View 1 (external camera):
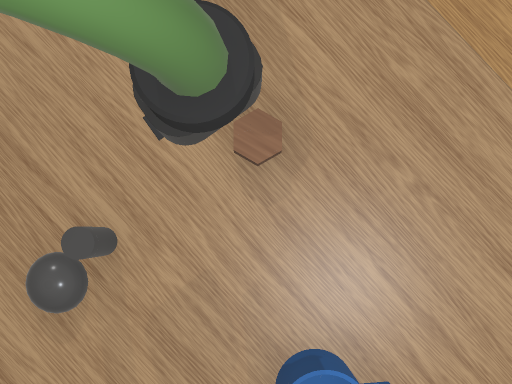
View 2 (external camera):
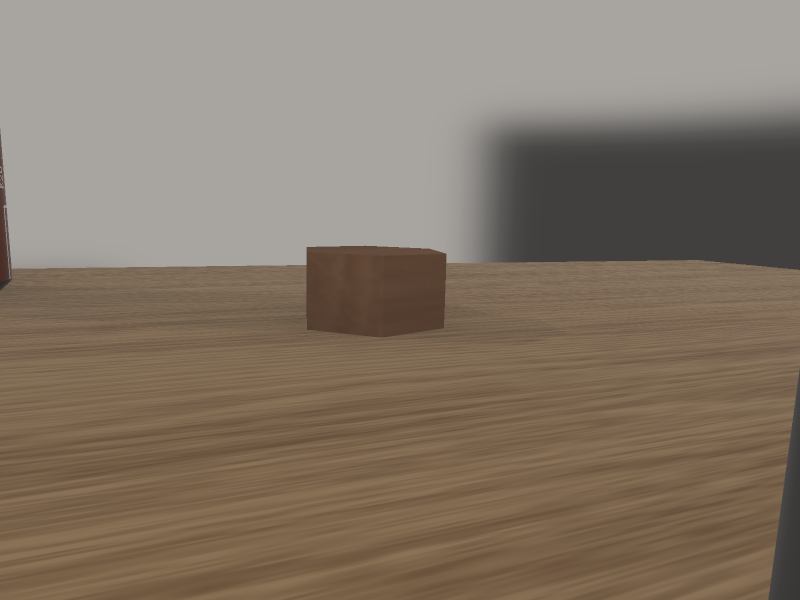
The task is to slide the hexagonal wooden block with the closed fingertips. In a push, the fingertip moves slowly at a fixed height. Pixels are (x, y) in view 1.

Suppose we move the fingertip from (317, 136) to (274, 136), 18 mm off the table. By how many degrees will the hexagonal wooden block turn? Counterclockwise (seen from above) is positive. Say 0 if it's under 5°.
0
